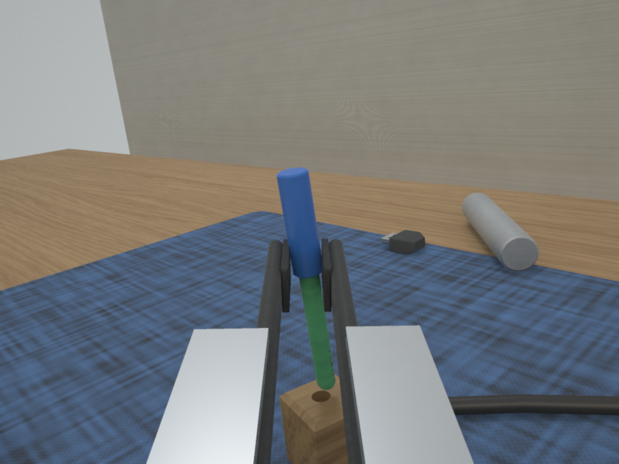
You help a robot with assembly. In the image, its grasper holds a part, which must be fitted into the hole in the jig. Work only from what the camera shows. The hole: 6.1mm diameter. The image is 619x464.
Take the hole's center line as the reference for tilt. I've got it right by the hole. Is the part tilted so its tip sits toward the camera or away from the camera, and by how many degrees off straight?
Tip away from the camera, 3°

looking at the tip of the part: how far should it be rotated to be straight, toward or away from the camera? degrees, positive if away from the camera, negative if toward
-3°

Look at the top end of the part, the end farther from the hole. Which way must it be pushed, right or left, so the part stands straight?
Right

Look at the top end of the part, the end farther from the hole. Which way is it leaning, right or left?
Left

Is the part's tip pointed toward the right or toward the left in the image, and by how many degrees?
Toward the right, 3°

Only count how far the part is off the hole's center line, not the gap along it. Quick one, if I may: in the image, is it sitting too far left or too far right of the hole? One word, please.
right

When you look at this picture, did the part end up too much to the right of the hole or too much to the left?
right

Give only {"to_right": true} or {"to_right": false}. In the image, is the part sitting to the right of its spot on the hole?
{"to_right": true}
